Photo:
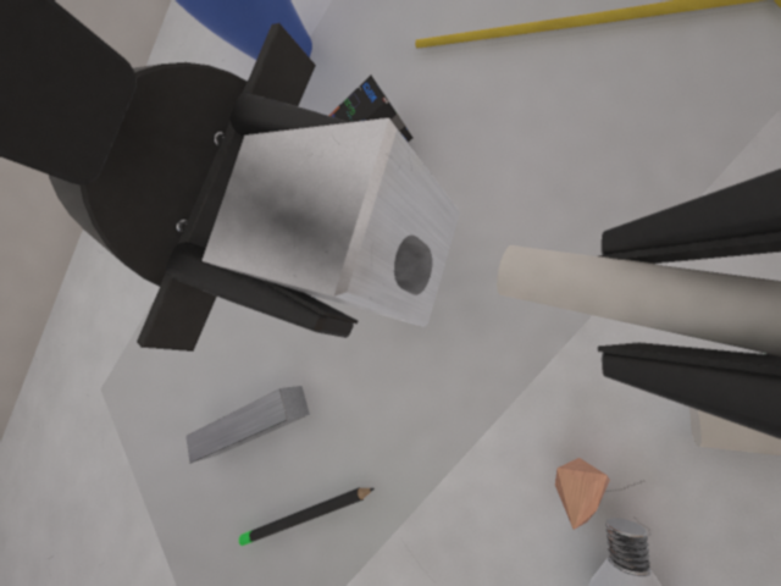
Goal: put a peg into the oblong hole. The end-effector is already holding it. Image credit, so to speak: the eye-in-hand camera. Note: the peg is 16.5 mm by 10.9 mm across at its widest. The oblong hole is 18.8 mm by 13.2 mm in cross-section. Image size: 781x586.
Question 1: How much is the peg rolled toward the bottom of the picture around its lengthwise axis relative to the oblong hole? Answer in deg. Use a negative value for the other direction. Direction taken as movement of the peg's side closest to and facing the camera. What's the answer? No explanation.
13
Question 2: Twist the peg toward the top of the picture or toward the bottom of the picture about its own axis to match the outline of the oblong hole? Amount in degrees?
13° up
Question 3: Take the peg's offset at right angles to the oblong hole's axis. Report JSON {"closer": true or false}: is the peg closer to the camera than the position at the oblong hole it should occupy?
{"closer": false}
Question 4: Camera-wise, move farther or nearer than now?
Nearer
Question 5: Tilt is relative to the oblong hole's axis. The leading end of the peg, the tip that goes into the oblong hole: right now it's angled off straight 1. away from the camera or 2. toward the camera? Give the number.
1
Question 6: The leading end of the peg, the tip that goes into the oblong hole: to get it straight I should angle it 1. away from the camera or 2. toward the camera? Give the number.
2
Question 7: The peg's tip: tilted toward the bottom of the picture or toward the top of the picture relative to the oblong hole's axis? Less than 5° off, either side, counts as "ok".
ok
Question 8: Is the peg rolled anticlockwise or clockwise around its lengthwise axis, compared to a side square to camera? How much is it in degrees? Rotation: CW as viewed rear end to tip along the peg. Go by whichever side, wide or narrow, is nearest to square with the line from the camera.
1° clockwise
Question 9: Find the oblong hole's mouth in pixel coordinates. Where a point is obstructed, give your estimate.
[414, 266]
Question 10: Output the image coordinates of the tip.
[510, 271]
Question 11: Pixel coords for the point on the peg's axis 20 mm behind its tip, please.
[615, 289]
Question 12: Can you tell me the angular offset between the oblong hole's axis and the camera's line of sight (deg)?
60
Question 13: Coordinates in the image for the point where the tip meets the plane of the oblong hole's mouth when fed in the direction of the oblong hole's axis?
[426, 258]
